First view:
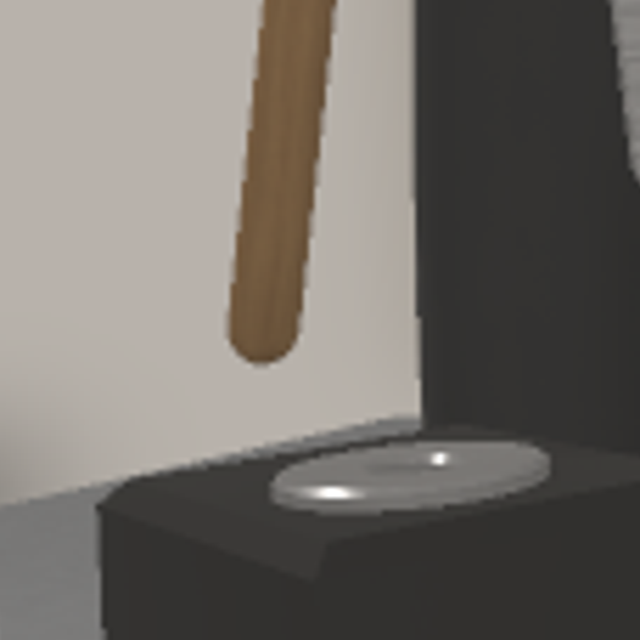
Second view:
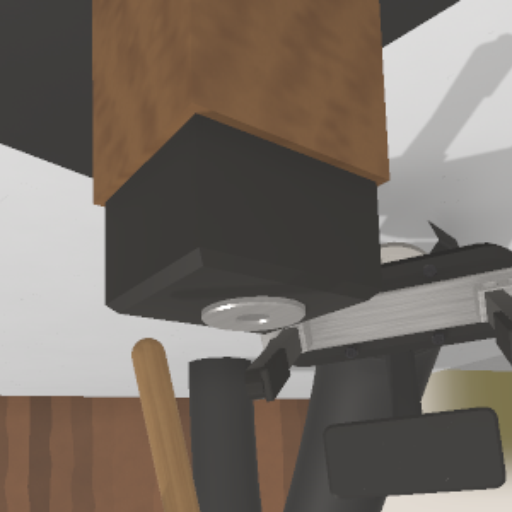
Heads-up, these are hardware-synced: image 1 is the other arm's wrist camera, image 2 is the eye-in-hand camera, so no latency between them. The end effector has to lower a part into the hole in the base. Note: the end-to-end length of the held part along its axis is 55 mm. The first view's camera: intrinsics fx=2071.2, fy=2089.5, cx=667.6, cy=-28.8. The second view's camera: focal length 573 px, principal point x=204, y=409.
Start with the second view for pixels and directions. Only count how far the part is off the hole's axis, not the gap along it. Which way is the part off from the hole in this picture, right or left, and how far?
Left, 19.1 mm

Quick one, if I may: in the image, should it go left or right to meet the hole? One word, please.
right

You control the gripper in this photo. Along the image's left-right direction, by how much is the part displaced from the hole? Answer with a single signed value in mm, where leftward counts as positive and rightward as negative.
+19.1 mm

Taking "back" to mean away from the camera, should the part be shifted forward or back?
back

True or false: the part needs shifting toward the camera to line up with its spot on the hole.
False

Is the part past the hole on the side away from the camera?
No

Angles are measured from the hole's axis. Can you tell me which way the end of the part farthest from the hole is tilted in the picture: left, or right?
Right

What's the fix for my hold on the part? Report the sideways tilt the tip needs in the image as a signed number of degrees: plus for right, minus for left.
11°

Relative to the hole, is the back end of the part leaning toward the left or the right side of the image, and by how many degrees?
Toward the right side, 11 degrees
